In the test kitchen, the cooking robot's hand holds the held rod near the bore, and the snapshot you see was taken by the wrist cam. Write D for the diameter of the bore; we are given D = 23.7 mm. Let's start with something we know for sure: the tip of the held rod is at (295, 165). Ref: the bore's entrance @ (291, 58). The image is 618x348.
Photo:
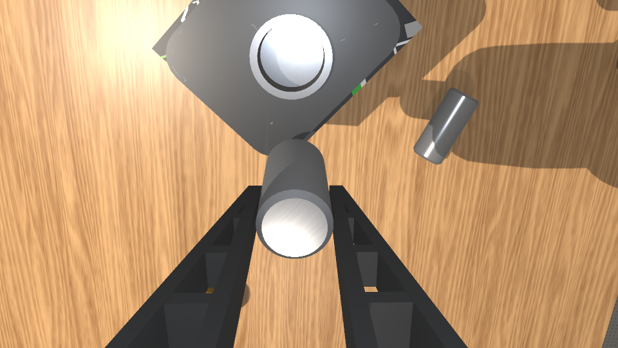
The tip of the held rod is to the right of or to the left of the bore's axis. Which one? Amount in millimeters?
right, 1.3 mm
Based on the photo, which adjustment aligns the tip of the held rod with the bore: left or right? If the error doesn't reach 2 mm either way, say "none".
none
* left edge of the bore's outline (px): (257, 58)
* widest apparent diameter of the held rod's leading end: 49 px
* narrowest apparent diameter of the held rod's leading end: 45 px
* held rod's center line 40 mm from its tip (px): (294, 215)
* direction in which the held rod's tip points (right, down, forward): [-0.02, -0.37, 0.93]
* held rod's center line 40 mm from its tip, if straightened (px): (292, 209)
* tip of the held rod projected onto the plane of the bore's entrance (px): (295, 160)
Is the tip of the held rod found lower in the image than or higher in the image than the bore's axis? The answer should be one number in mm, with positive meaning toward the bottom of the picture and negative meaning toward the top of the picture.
37.3
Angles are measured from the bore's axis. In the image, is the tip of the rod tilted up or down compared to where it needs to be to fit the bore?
up
